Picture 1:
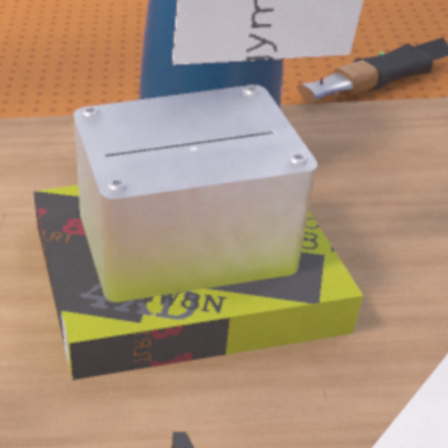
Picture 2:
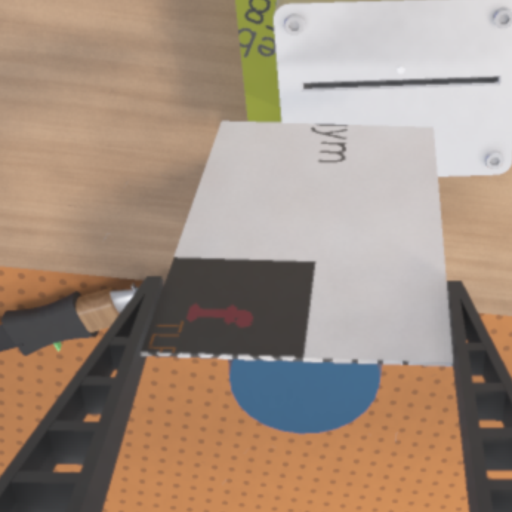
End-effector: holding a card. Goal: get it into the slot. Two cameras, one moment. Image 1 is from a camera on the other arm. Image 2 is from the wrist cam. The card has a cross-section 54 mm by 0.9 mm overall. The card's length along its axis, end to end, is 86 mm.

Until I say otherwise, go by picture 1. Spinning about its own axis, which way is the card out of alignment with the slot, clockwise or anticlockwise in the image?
It's out clockwise.

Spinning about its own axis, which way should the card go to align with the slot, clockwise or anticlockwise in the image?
It should go anticlockwise.

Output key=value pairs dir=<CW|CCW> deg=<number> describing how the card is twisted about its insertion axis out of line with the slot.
dir=CW deg=2

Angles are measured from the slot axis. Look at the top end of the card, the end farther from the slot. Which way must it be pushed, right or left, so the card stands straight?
Left

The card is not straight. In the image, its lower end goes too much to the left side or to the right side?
left

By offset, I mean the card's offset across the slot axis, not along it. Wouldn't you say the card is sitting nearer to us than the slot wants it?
No

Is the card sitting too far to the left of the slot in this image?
No

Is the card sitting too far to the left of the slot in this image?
No

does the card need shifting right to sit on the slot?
no
